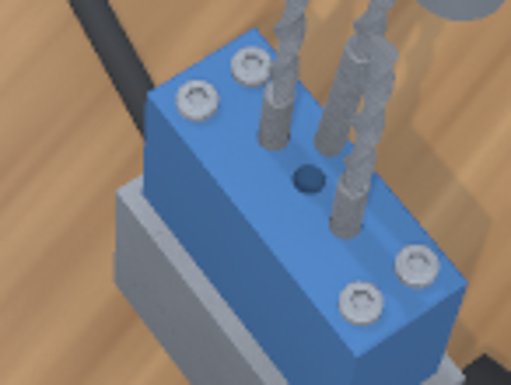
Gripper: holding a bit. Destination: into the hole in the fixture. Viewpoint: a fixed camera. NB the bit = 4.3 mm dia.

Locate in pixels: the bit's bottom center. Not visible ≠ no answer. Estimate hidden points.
(328, 144)
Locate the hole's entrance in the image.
(308, 179)
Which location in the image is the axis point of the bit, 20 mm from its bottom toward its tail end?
(351, 79)
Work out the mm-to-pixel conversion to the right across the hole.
7.3
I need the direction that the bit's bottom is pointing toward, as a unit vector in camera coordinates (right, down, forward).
[-0.07, 0.47, 0.88]
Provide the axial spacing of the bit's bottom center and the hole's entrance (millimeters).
0.3
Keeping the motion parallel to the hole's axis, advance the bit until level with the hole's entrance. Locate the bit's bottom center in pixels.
(328, 144)
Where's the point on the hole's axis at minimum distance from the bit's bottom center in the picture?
(309, 178)
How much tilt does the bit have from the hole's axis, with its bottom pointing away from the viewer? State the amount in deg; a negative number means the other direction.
1.4
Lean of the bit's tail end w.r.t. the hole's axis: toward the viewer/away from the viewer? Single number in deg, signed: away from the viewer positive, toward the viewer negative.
-1.4
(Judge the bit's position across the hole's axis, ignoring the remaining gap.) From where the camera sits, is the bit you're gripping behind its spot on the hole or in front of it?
Behind
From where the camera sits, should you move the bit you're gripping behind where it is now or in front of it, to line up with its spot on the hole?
In front
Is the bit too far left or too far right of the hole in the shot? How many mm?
Right, 1.7 mm
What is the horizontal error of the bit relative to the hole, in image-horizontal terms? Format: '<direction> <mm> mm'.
right 1.7 mm
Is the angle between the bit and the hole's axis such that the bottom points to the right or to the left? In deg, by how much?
3.7 degrees left
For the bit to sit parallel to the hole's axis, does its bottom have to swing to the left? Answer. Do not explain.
No
